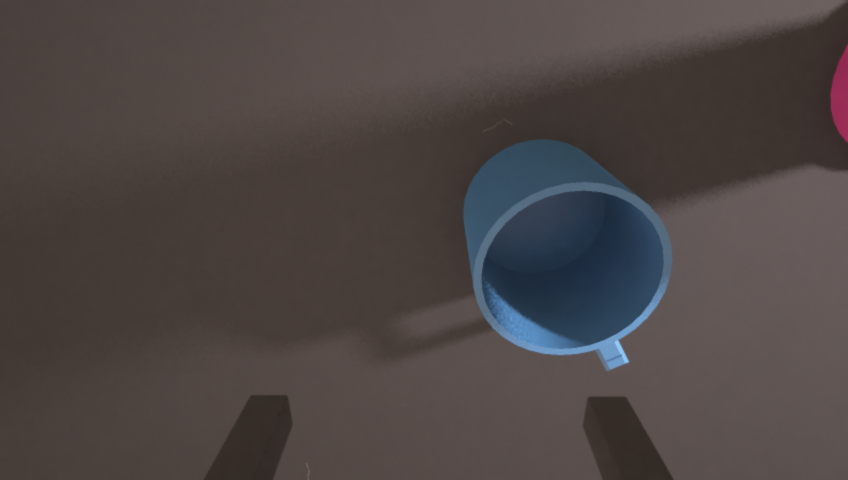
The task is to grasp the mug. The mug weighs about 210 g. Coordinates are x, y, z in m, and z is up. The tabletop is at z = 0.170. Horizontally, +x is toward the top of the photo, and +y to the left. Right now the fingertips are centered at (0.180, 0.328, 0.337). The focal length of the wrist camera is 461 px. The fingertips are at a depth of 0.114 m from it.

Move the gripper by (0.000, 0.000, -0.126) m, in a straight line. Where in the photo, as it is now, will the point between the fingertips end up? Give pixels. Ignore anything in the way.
(435, 219)

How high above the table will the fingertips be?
0.040 m

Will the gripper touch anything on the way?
No.
